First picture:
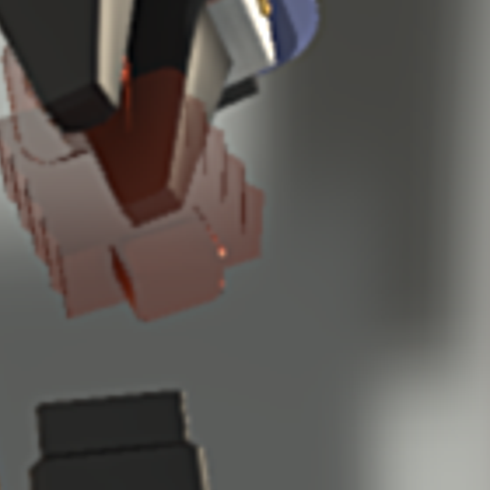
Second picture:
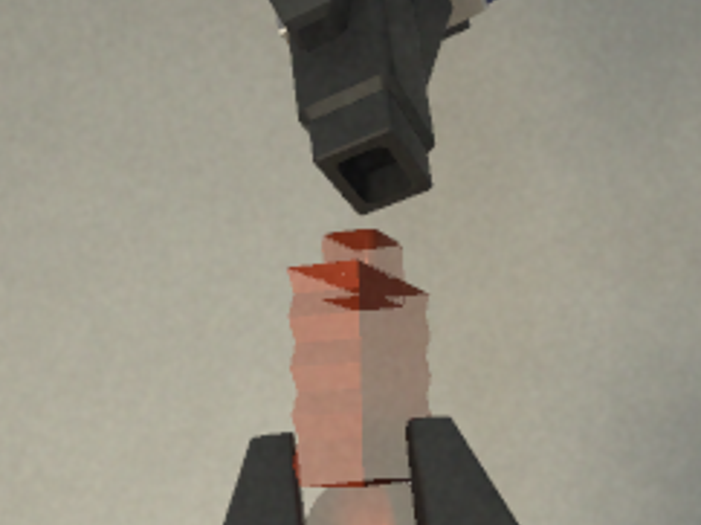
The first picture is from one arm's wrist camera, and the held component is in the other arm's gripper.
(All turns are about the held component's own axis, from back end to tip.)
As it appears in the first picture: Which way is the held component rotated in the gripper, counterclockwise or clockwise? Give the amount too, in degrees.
Clockwise, 26°

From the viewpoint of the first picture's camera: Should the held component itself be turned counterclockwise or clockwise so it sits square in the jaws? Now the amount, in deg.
Counterclockwise, 26°

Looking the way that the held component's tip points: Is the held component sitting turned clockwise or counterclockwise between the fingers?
Counterclockwise
